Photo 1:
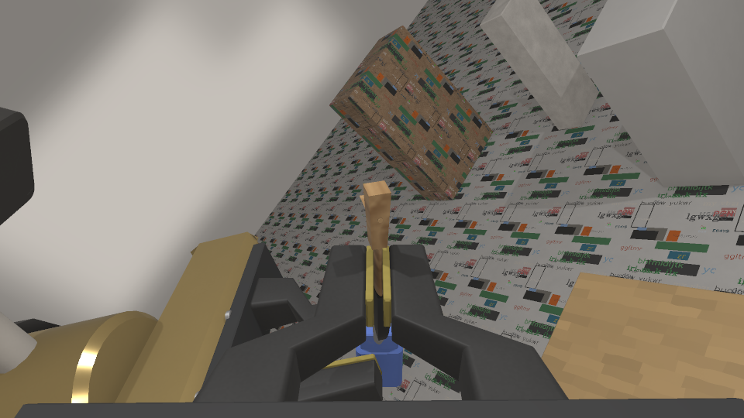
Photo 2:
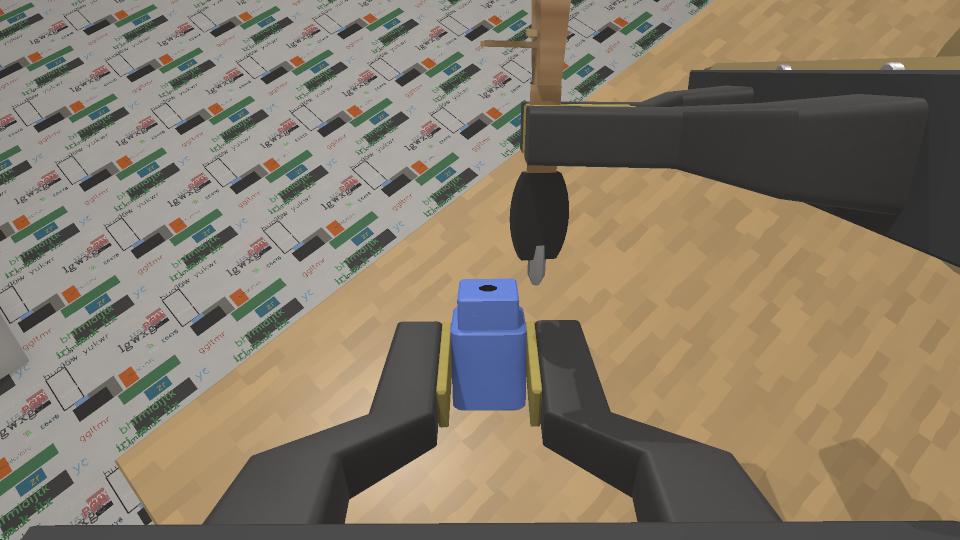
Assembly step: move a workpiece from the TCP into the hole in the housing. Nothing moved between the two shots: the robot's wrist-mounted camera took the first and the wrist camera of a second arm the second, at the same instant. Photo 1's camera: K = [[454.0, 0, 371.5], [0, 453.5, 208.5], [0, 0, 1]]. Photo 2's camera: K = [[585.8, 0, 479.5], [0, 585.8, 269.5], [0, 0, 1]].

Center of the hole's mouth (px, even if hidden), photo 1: (378, 320)
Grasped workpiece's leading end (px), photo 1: (379, 342)
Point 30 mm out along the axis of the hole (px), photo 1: (378, 245)
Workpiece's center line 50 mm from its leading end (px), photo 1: (377, 205)
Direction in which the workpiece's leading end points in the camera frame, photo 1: [0.02, 0.82, 0.57]
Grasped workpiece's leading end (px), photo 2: (535, 284)
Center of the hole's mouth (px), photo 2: (488, 288)
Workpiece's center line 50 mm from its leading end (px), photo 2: (550, 15)
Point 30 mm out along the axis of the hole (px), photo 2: (486, 137)
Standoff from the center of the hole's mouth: 0.8 mm
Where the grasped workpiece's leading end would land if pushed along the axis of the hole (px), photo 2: (535, 287)
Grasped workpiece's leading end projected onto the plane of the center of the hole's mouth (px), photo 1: (379, 344)
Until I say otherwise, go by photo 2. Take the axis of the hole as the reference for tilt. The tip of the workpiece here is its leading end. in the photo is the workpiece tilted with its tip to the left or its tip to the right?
left
